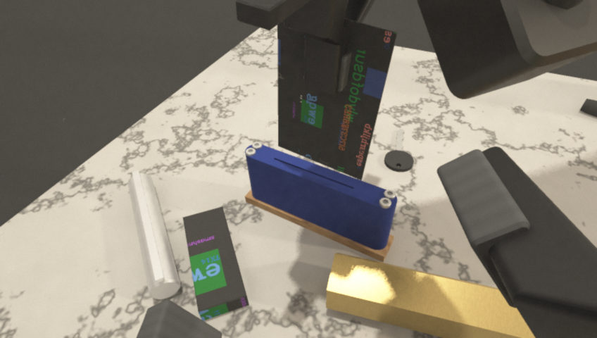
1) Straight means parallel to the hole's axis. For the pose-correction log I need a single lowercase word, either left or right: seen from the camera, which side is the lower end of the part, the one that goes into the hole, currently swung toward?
left
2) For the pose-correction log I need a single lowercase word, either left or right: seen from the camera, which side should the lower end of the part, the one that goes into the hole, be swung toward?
right
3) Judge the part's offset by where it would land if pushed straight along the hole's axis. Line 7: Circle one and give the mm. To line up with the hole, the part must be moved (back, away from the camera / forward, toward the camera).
Back, away from the camera, 1.8 mm
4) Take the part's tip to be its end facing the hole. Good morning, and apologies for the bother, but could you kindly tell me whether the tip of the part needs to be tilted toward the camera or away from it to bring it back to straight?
Toward
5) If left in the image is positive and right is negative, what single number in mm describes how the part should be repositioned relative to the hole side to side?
+3.8 mm
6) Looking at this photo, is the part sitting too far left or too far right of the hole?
It's sitting too far right.
